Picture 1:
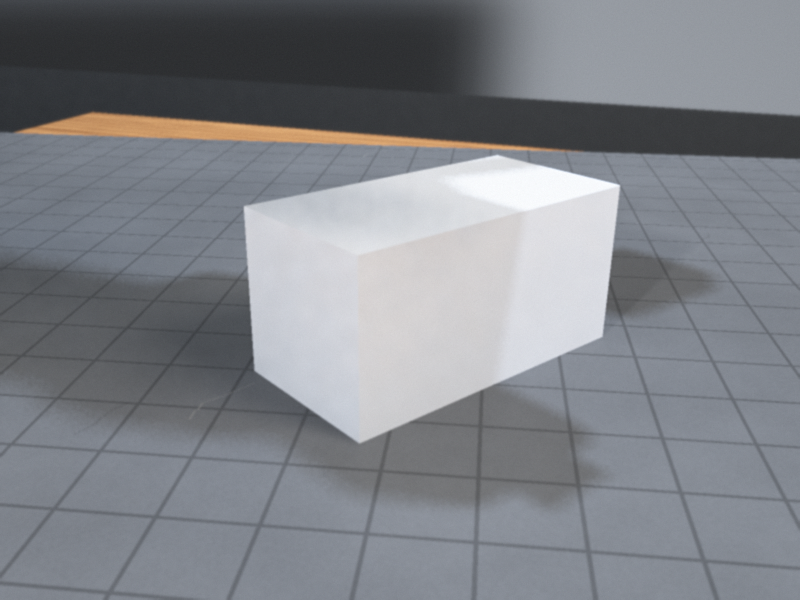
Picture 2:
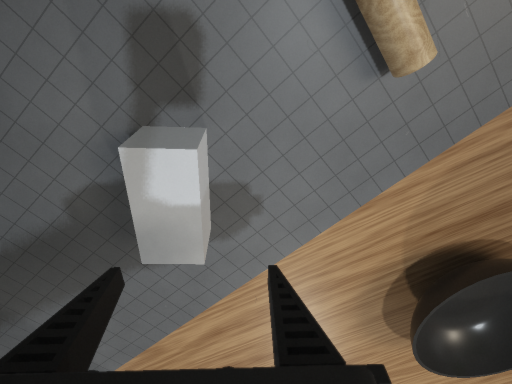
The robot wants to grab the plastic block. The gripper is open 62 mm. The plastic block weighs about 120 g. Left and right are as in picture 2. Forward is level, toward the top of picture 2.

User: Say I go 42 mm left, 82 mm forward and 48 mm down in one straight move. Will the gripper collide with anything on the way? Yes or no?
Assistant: No
